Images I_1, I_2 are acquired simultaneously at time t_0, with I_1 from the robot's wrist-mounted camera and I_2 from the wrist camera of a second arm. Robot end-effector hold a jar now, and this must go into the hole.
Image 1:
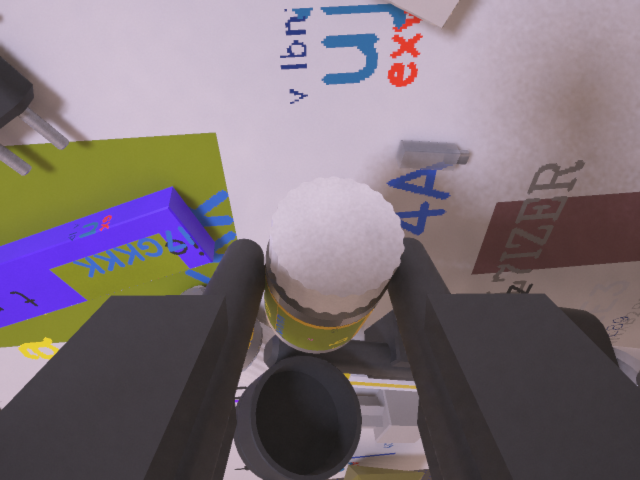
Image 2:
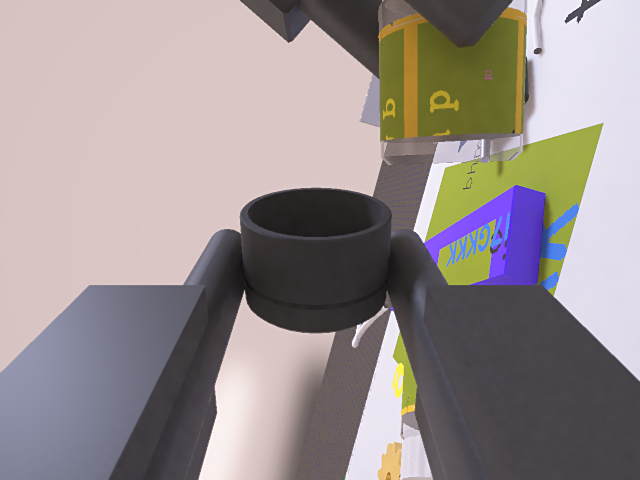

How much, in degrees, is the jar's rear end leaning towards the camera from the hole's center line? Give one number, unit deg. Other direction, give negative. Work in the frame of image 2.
-14

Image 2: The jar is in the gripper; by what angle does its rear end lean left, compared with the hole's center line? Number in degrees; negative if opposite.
+4

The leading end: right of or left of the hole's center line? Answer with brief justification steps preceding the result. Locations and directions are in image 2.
Leading end at (448, 162), hole at (315, 209)
Gap along the axis ≈ 11.5 mm
Pushed straight in, it lands at (443, 207)
Its miss has a component of 127.0 px right
Scale that way ≈ 4.01 px/mm
Offset = 127.0 / 4.01 = 31.7 mm
Final answer: Right

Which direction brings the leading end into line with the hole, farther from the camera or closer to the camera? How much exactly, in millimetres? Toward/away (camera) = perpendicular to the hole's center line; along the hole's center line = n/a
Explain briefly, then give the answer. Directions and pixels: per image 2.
Image 2: leading end at (448, 162), hole at (315, 209)
Image 1: leading end at (314, 304), hole at (308, 415)
Let g be the gap along the axis, d the offset away from image 2's camera, and s the offset to the right in image 2
s ≈ 31.7 mm
In image 2 it looks 11.5 mm out along the axis: 0.94 g + 0.34 d - 0.05 s = 11.5
In image 1 it looks 14.0 mm out along the axis: 0.37 g - 0.8 d + 0.47 s = 14.0
Solving: g = 11.6 mm, d = 6.5 mm
Final answer: Closer, 6.5 mm
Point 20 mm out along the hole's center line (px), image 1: (333, 404)
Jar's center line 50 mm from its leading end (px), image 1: (338, 233)
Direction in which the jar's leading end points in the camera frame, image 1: [-0.11, 0.45, 0.88]
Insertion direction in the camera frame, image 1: [-0.36, 0.46, 0.81]
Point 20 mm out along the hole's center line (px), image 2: (315, 129)
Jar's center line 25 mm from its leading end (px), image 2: (449, 55)
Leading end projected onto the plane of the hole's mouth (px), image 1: (302, 315)
